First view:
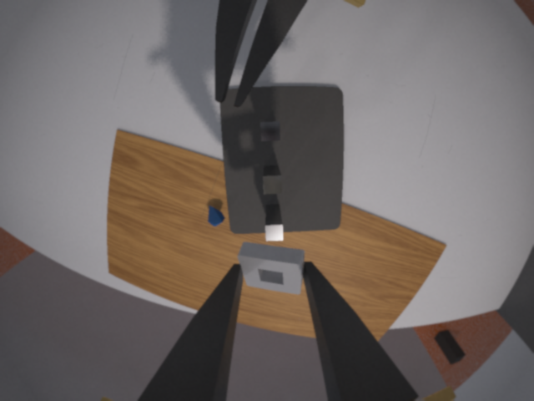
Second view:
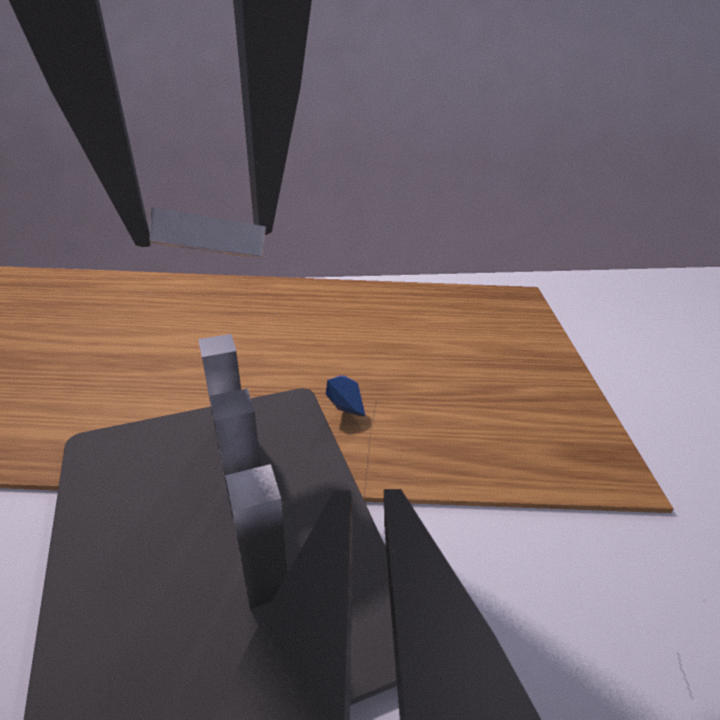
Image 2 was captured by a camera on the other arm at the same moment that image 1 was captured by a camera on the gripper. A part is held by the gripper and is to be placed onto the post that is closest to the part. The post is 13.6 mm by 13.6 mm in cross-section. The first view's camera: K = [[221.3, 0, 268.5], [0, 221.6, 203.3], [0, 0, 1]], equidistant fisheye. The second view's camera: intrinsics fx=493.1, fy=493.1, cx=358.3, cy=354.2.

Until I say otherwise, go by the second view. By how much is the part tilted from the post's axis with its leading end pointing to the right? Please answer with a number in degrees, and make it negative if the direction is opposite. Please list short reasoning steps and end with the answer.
Leading end at x=203, y=249
10 mm back along its center line: x=206, y=222
If it were straight, that would be at x=199, y=223
The difference has a component of 6.8 px to the right
At about 2.88 px/mm, that's 6.8 / 2.88 = 2.4 mm
Its back end leans asin(2.4 / 10) = 14° that way, so its leading end points to the left
So: -14
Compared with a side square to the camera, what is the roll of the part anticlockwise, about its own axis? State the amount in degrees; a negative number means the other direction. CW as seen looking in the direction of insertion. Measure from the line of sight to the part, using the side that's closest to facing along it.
+5
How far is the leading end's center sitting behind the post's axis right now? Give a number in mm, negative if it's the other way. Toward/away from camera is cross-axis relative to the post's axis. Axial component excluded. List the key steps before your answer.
The second view: leading end at x=203, y=249, post at x=217, y=345
The first view: leading end at x=274, y=263, post at x=274, y=233
Let g be the gap along the axis, d the offset away from the second view's camera, and s the offset to the right in the second view
s ≈ 0.6 mm
In the second view it looks 35.3 mm out along the axis: 0.84 g + 0.54 d = 35.3
In the first view it looks 19.2 mm out along the axis: 0.44 g + 0.9 d - 0.06 s = 19.2
Solving: g = 41.2 mm, d = 1.2 mm
So: +1.2
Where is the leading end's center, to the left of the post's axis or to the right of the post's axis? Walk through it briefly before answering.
Leading end at x=203, y=249, post at x=217, y=345
Gap along the axis ≈ 40.9 mm
Pushed straight on, it lands at x=218, y=342
Its miss has a component of 1.5 px to the right
Scale that way ≈ 2.51 px/mm
Offset = 1.5 / 2.51 = 0.6 mm
So: Right
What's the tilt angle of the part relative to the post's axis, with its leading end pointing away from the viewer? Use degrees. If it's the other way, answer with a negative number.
-24
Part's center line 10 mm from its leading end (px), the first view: x=271, y=276
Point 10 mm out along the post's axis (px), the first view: x=274, y=238
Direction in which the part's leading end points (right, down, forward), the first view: [0.23, -0.65, 0.72]
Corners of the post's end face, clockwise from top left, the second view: x=198, y=339, x=231, y=333, x=236, y=351, x=201, y=356
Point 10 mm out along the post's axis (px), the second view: x=213, y=324
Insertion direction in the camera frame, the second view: [-0.03, 0.82, 0.57]
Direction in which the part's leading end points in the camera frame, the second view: [-0.13, 0.98, 0.14]
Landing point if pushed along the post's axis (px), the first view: x=273, y=234
